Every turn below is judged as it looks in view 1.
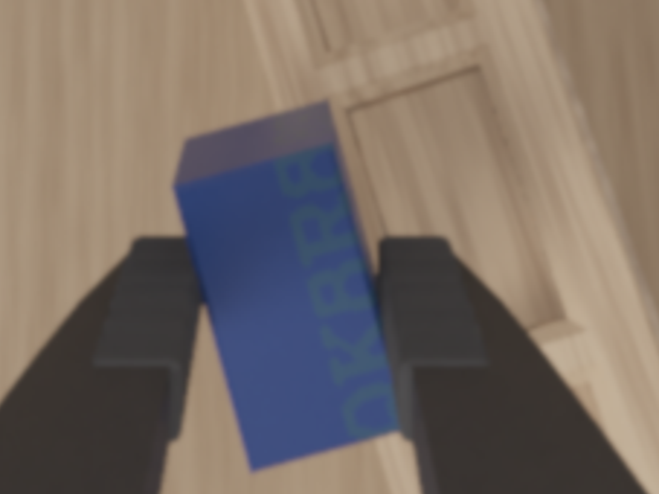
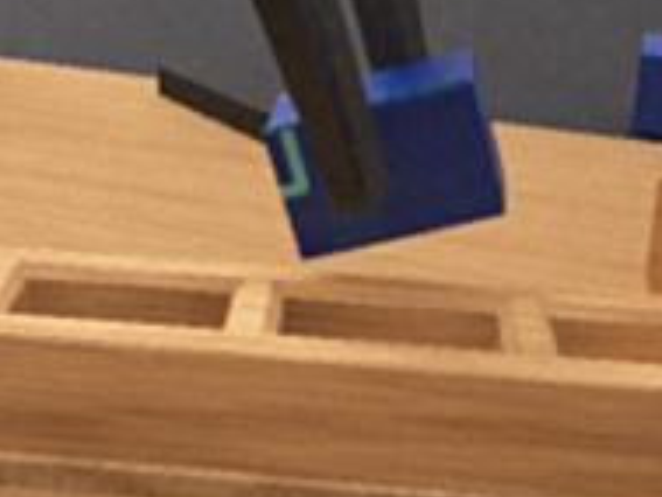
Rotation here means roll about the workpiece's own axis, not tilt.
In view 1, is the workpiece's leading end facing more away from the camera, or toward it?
away
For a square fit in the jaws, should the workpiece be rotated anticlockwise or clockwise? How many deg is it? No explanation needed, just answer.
clockwise, 15.4°
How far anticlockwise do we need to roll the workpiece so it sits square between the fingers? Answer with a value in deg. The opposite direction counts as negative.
-15.4
